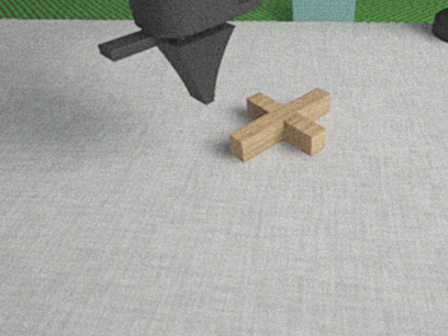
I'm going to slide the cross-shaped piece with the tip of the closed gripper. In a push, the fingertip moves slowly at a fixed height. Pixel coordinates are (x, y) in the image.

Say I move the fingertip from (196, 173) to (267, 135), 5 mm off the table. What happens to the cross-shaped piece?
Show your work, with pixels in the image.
In the image, it goes mostly right.
The center of mass is at (283, 122). Projected to the push's height, it's at (283, 127).
The push's line passes through the center of mass.
Pushing right, through the center of mass, slides it with almost no turn.
Answer: It slides along with almost no turn.
